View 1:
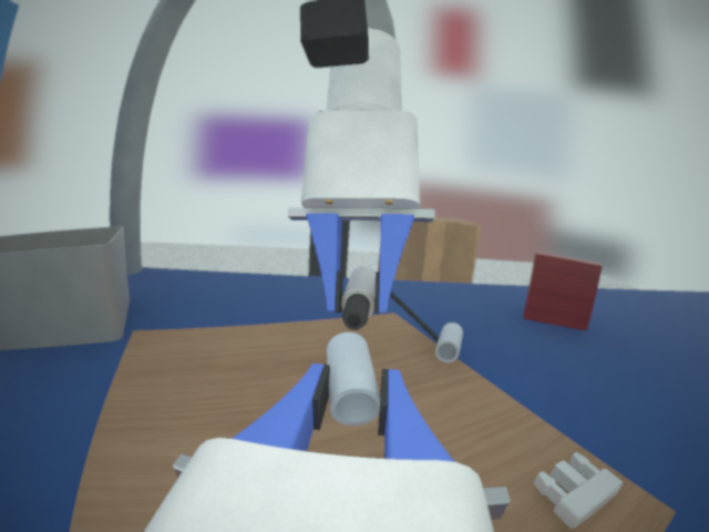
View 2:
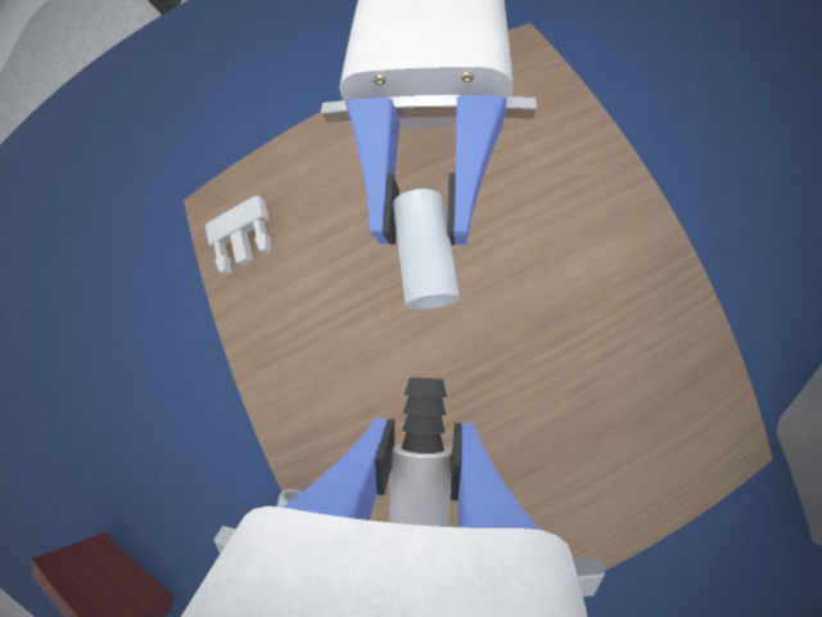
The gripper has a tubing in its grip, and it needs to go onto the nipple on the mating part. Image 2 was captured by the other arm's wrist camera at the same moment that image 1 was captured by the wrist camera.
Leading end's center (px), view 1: x=347, y=349
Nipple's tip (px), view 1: x=354, y=320
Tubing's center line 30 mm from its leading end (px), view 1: x=353, y=391
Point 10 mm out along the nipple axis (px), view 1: x=352, y=328
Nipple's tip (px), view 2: x=426, y=378
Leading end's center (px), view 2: x=432, y=302
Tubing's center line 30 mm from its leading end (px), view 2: x=421, y=224
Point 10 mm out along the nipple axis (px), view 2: x=427, y=348
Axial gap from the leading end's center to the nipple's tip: 25.8 mm
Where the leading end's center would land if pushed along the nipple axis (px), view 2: x=429, y=378
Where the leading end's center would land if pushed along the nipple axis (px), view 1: x=352, y=326
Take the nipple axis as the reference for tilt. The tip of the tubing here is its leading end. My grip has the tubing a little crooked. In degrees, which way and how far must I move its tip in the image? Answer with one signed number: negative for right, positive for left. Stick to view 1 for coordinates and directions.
-12°
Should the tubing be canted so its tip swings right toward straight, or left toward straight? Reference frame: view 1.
Right
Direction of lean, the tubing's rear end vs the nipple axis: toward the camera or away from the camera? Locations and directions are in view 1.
Away
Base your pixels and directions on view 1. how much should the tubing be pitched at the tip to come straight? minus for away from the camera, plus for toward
-3°
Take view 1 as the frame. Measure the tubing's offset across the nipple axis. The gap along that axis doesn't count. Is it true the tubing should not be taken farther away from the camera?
Yes
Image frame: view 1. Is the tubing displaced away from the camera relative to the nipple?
Yes
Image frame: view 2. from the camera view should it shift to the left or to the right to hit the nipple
to the left
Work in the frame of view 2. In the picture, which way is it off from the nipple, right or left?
right
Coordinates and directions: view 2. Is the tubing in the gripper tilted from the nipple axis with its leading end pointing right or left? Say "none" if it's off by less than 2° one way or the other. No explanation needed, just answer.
Right
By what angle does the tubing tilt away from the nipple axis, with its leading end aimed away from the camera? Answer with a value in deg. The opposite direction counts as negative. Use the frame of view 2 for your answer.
-6
